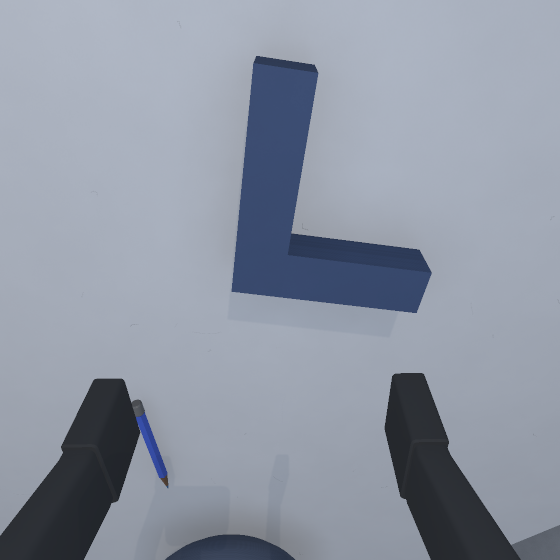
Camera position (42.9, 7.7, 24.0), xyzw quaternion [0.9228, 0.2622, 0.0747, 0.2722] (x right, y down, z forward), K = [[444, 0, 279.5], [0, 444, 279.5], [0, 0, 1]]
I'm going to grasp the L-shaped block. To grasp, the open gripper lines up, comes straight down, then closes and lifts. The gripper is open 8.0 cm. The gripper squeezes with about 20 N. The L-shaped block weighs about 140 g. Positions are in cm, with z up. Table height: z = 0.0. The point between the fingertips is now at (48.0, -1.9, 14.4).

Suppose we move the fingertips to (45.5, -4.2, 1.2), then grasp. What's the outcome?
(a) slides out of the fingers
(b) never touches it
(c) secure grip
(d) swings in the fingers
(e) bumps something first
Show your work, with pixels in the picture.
Open fingertips: (141, 233) and (281, 230)
Their height above the table: 1.2 cm
Way in: a finger hits the L-shaped block at (297, 262).
Answer: e

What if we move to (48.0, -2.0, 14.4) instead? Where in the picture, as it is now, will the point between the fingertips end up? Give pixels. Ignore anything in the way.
(258, 406)

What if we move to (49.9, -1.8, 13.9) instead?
(309, 411)
